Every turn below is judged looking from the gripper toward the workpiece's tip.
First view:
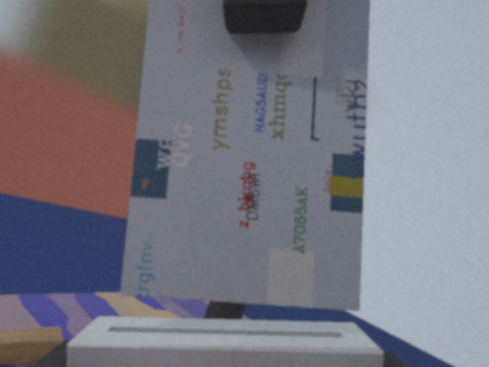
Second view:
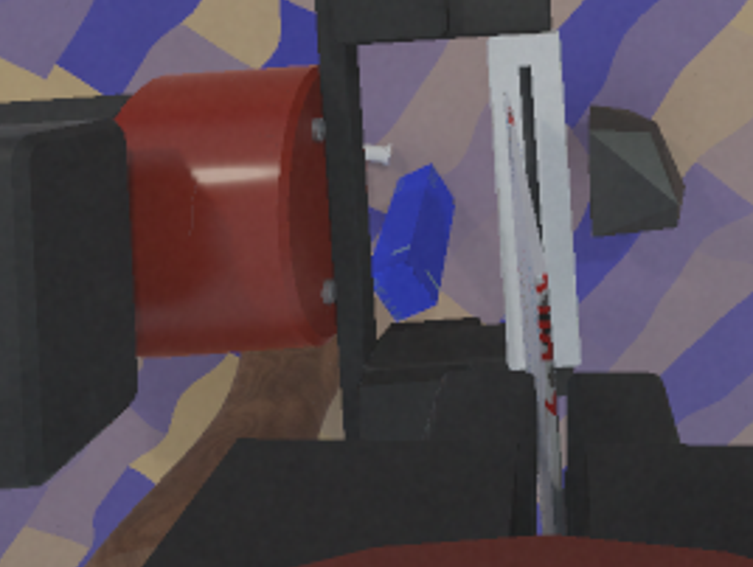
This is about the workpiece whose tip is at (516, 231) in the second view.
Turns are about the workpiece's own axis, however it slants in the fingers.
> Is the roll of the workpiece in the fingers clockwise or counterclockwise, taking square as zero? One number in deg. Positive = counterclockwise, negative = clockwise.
5
